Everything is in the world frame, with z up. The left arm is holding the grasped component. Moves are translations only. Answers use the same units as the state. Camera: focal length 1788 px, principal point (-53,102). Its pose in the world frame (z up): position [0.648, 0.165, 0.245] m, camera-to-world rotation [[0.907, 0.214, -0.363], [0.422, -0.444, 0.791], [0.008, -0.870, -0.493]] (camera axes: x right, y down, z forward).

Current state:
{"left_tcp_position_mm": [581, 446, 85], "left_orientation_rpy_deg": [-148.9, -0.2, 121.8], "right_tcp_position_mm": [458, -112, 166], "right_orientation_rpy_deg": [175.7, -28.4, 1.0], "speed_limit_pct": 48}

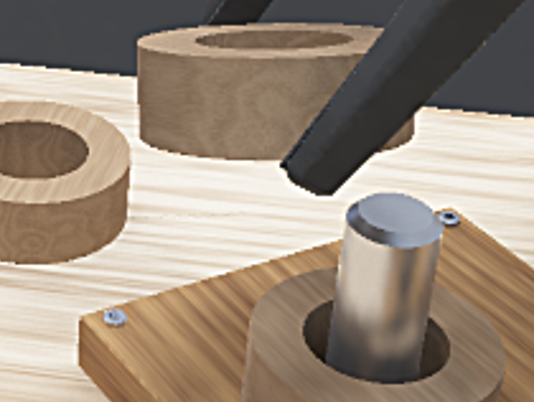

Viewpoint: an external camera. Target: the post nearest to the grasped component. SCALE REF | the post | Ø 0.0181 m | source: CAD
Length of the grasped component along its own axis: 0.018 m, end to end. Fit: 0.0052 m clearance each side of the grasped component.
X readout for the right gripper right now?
458

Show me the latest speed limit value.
48%

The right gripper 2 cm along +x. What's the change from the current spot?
[20, 0, 0]
